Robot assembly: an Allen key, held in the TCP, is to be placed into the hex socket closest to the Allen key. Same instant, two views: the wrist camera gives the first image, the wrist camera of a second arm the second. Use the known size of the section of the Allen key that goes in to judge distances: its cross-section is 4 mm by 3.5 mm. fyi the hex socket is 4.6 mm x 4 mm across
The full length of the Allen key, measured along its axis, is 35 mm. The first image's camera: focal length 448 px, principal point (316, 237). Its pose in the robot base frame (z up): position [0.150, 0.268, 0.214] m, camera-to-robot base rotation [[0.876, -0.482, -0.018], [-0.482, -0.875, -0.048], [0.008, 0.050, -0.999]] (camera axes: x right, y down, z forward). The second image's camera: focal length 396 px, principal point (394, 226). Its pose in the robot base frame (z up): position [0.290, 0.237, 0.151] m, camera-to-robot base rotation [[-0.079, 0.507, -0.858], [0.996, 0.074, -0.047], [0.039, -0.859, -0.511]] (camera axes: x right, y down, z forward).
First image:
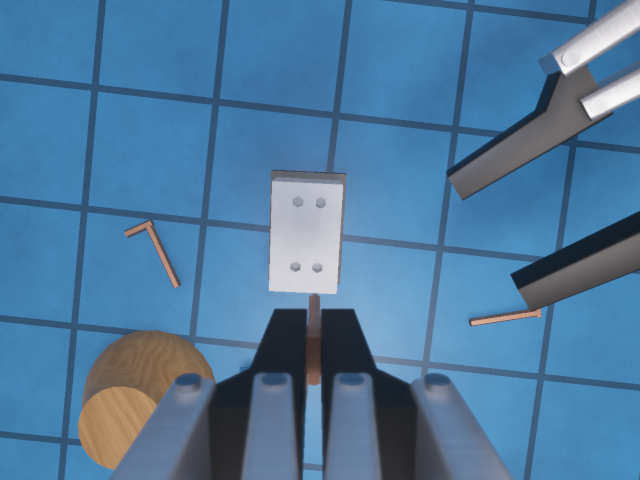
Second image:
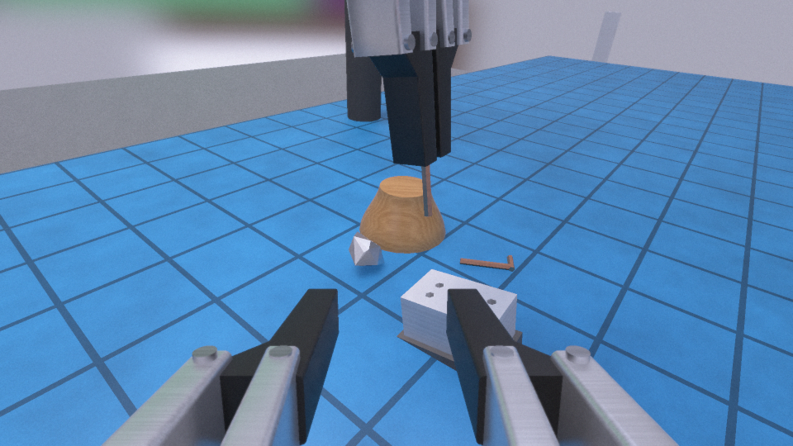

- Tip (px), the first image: (314, 299)
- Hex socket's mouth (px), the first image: (317, 267)
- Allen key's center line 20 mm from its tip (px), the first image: (314, 322)
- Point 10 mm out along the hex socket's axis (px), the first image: (317, 274)
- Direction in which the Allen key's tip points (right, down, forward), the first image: [0.00, -0.20, 0.98]
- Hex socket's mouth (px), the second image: (429, 294)
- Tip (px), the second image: (428, 215)
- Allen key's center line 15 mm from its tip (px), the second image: (426, 182)
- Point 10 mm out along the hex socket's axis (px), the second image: (428, 277)
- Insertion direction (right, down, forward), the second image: [0.09, 0.90, 0.43]
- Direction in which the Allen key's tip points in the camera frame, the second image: [0.09, 0.90, 0.43]
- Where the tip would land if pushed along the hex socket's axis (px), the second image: (432, 294)
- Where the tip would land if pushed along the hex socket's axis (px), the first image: (314, 265)
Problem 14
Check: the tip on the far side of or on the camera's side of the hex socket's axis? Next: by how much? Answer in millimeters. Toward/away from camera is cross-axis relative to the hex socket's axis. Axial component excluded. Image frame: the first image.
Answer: 1.0 mm to the camera's side
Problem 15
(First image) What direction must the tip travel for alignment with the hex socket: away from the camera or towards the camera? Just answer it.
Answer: Away
